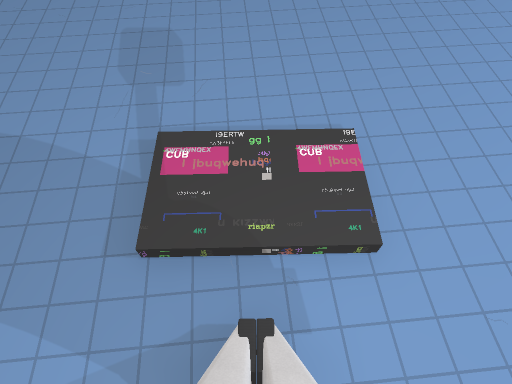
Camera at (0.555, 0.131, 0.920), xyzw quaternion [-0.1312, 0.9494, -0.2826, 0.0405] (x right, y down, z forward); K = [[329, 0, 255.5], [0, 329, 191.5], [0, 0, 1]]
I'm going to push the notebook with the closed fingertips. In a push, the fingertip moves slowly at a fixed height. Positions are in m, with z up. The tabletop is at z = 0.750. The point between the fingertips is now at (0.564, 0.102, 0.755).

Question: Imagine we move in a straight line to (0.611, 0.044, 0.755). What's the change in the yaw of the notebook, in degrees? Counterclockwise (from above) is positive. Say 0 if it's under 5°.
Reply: -22

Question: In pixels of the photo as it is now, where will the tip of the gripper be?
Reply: (205, 205)

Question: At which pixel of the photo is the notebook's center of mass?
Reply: (257, 186)

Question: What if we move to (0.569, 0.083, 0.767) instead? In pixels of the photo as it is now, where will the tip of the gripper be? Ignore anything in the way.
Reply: (257, 280)
